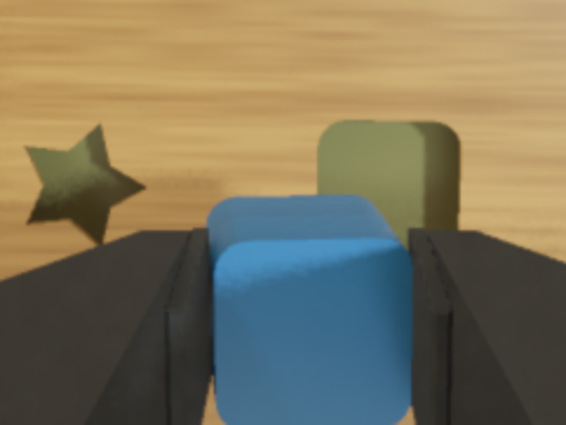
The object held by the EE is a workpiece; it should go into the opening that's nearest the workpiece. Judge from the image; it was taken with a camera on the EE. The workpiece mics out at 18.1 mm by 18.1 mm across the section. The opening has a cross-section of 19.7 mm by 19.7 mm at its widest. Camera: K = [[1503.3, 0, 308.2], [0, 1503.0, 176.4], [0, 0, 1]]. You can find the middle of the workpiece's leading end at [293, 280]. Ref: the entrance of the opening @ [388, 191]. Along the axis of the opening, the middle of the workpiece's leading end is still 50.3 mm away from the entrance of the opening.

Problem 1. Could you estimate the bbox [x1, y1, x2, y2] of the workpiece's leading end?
[205, 193, 380, 366]
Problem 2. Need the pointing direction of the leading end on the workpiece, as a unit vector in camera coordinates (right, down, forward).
[-0.10, -0.18, 0.98]
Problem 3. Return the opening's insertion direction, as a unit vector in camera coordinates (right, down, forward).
[0.00, -0.17, 0.99]
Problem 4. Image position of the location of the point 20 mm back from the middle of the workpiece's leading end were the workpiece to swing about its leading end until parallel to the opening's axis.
[291, 333]
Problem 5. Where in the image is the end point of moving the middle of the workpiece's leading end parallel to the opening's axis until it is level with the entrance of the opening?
[297, 192]
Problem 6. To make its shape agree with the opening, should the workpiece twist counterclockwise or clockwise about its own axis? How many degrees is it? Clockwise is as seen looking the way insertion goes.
Clockwise, 1°
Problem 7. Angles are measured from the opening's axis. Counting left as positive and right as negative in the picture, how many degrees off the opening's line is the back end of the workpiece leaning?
-6°
